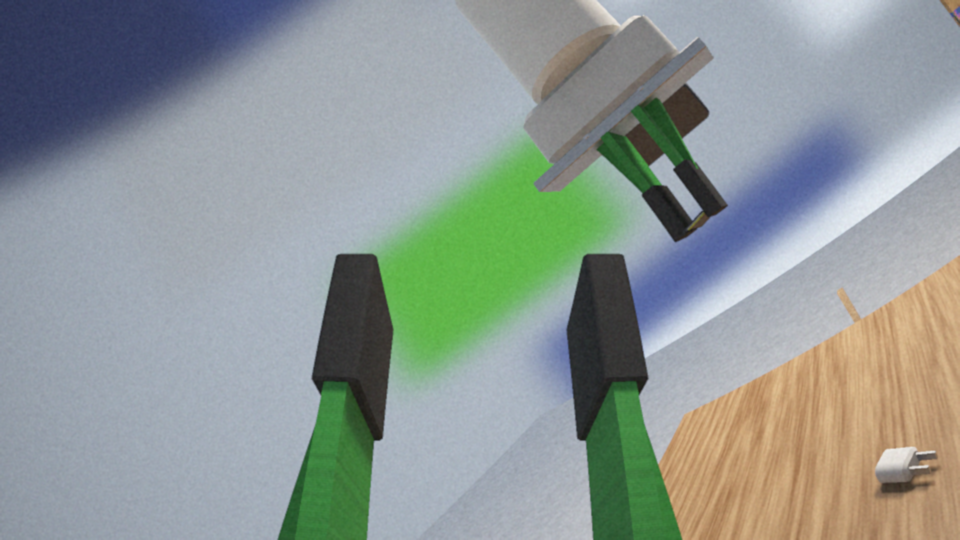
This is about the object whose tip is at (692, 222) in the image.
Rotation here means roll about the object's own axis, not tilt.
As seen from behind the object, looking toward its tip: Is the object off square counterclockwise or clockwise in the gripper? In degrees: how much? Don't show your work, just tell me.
Clockwise, 10°
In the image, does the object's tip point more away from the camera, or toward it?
Toward
